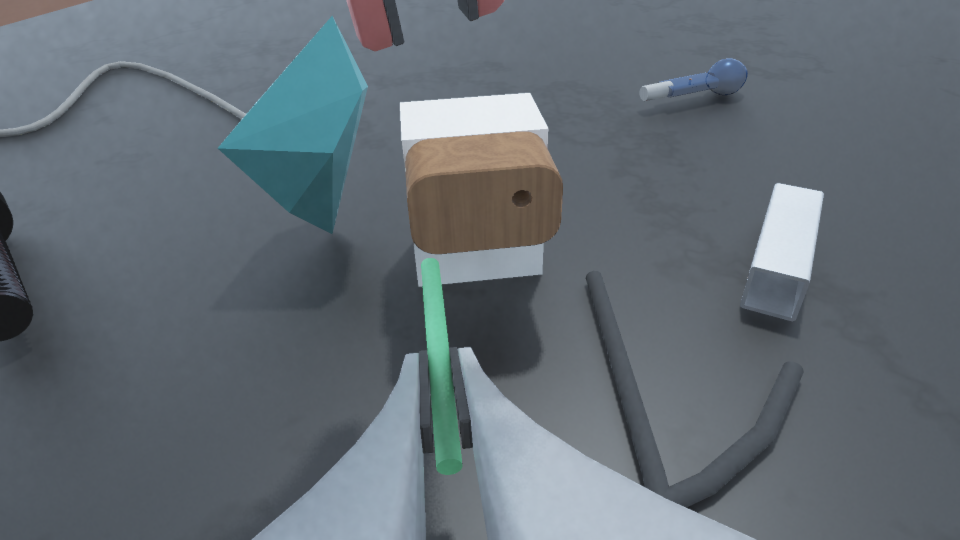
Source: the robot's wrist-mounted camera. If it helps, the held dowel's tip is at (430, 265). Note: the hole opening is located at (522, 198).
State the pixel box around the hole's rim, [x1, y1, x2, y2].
[512, 190, 531, 207]
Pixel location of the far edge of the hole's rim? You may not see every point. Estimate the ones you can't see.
(523, 207)
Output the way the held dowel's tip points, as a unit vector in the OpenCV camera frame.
[-0.12, -0.60, 0.79]
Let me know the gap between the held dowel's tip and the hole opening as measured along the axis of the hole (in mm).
16.5
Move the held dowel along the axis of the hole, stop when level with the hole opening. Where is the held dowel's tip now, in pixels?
(426, 226)
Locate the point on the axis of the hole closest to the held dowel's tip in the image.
(534, 235)
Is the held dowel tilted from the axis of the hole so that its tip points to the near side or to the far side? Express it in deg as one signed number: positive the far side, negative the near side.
0.0
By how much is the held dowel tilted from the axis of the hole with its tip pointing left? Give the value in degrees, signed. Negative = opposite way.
-0.1
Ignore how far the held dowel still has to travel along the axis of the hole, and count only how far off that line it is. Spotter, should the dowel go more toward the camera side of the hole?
Yes
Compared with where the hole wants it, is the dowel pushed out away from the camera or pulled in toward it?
Pushed out
